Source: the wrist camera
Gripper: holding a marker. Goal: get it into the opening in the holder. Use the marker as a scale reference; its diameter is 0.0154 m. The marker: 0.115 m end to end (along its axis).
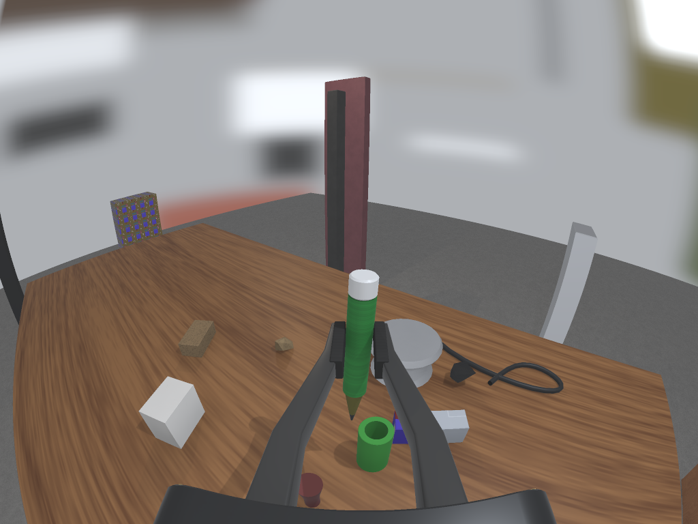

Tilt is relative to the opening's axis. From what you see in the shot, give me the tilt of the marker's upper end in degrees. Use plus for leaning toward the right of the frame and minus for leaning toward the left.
2°

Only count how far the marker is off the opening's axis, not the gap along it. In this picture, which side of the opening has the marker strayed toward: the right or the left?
It has strayed toward the left.

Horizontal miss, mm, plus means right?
-19 mm

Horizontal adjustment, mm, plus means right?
19 mm
